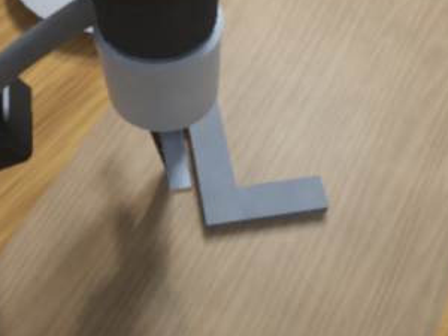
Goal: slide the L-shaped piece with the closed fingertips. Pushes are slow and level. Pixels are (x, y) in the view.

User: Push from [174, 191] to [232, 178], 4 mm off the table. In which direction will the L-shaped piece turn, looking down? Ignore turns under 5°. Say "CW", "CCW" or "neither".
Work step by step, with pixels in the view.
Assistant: In the view, it goes mostly right.
The center of mass is at [237, 175].
The push's line passes through the center of mass.
Pushing right, through the center of mass, slides it with almost no turn.
Answer: neither
